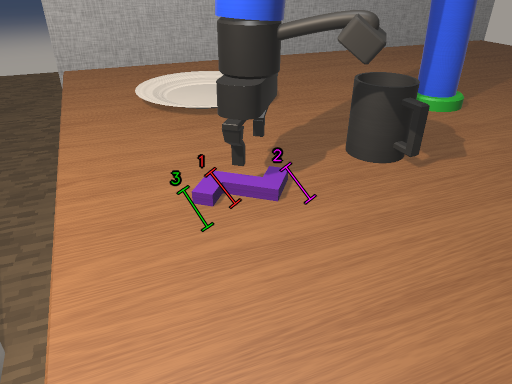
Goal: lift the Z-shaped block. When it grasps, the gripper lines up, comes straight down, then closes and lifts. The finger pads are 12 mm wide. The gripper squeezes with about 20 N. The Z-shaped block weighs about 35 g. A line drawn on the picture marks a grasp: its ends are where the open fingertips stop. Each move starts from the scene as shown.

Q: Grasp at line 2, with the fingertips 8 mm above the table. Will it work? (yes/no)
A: no

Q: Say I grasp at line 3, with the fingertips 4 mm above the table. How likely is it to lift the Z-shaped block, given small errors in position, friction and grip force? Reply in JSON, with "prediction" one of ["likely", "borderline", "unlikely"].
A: {"prediction": "unlikely"}
